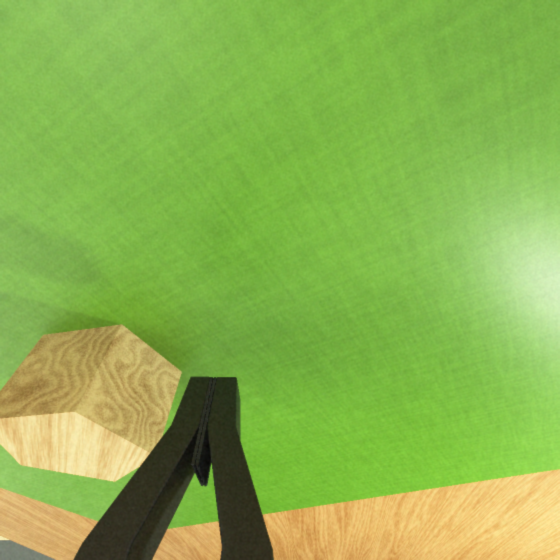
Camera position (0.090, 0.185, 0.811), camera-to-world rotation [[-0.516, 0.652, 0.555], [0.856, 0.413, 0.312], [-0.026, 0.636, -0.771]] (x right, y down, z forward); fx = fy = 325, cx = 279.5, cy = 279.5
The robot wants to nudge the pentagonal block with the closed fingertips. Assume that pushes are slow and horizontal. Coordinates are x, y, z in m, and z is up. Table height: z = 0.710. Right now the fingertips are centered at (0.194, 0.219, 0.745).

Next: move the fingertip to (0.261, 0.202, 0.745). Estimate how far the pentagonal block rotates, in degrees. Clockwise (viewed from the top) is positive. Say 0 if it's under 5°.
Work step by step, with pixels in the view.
The push goes from (216, 389) to (124, 445).
In the view, it goes mostly left.
The center of mass is at (94, 403). Projected to the push's height, it's at (79, 433).
The push's line passes below the center of mass.
Pushing left, below the center of mass, turns it clockwise.
Answer: 34

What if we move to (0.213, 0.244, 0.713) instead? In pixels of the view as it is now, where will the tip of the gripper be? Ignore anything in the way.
(259, 364)

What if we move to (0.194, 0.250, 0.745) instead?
(289, 414)
